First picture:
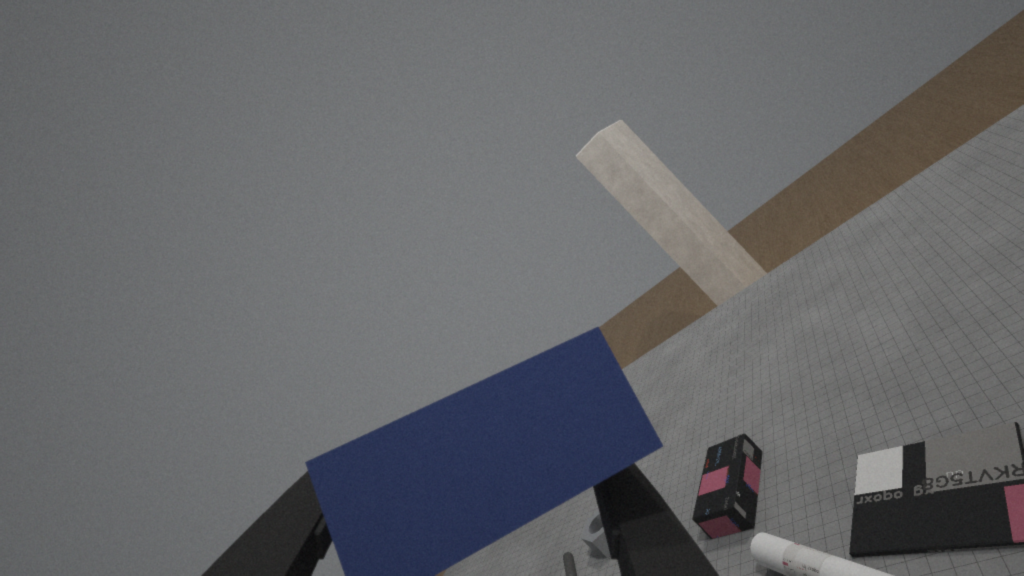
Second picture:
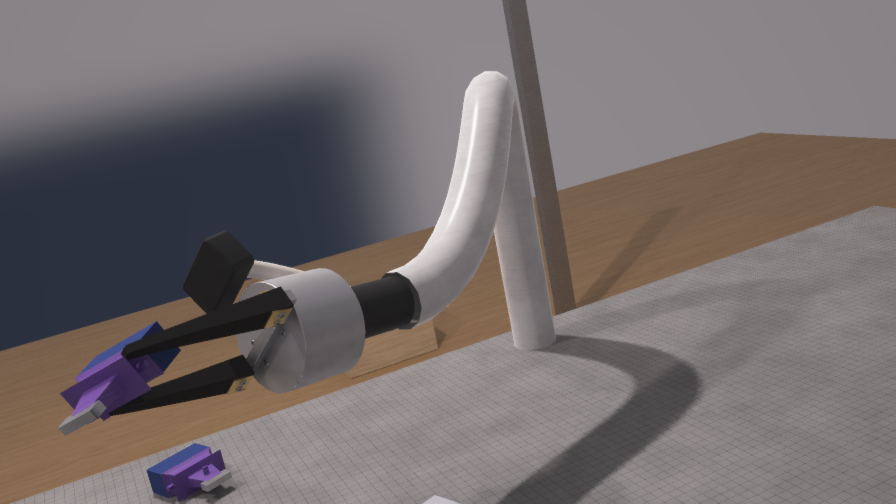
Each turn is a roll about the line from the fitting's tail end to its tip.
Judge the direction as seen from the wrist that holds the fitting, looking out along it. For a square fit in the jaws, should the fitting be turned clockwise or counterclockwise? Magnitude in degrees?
Clockwise, 26.2°
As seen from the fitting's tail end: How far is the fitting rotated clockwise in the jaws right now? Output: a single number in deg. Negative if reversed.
-26.2
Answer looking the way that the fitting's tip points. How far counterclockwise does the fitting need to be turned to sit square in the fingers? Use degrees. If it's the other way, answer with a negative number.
-26.2
